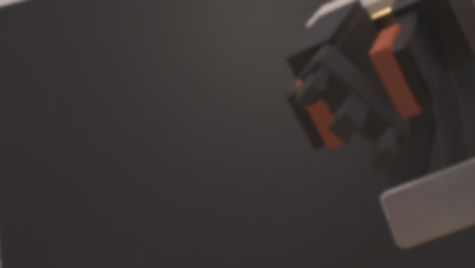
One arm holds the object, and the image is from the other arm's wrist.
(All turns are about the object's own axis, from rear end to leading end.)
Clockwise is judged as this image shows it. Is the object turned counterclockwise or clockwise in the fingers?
counterclockwise
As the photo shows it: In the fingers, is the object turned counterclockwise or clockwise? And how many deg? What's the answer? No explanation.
counterclockwise, 24 degrees
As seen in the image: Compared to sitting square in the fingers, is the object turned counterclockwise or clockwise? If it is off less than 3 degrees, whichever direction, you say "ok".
counterclockwise
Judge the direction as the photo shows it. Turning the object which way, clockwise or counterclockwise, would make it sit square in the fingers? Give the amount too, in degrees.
clockwise, 24 degrees
